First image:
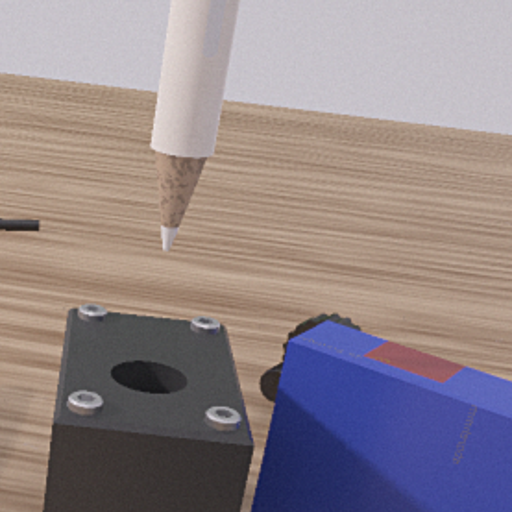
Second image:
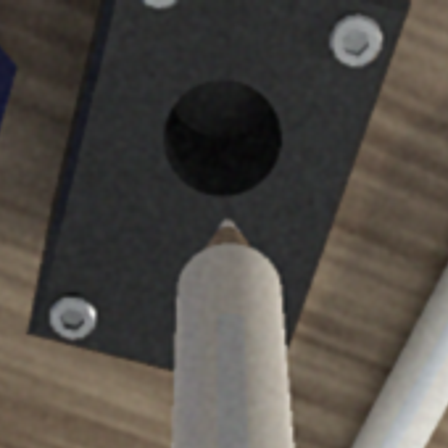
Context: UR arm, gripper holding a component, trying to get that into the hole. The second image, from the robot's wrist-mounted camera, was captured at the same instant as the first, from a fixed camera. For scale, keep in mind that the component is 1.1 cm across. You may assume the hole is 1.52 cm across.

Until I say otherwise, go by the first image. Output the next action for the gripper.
It's lined up and straight, so push it straight in.

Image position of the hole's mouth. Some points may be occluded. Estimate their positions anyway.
[149, 376]

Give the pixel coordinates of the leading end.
[166, 250]

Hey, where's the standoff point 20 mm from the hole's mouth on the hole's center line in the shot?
[164, 279]

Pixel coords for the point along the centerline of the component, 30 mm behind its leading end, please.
[193, 79]

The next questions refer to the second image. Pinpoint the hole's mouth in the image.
[222, 139]

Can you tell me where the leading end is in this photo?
[227, 224]

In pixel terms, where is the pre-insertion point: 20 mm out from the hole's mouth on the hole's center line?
[223, 202]

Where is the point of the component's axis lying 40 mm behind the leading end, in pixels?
[231, 391]

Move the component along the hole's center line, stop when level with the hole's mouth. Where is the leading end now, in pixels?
[225, 141]

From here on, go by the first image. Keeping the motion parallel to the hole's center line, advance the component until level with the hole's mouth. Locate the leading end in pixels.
[146, 376]

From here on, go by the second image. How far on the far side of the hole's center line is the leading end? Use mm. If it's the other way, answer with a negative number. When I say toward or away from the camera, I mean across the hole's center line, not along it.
0
